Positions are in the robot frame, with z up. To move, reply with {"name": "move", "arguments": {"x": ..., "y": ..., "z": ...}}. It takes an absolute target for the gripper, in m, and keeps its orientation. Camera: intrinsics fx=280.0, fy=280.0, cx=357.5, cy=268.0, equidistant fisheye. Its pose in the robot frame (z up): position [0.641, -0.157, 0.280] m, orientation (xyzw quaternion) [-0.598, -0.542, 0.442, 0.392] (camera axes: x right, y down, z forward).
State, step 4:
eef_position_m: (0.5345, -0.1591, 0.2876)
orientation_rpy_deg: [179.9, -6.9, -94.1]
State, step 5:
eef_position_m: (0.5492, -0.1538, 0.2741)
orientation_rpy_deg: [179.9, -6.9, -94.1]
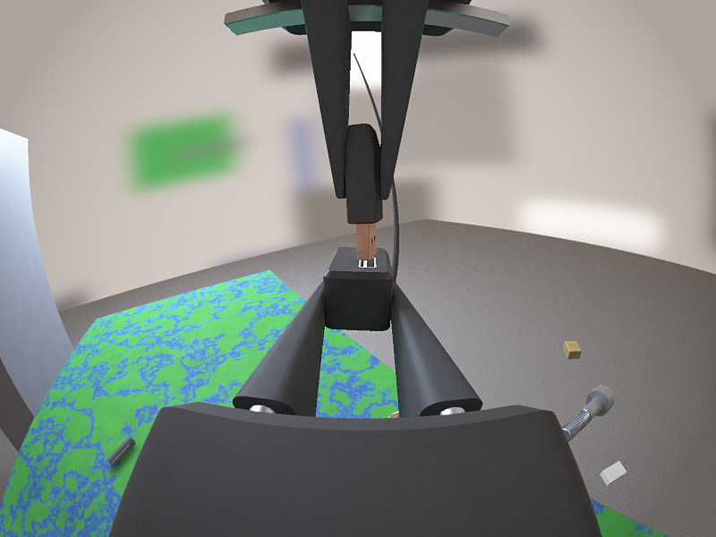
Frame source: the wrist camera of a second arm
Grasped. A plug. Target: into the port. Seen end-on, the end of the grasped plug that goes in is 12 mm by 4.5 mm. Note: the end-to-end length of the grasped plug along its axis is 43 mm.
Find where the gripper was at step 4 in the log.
(0.5345, -0.1591, 0.2876)
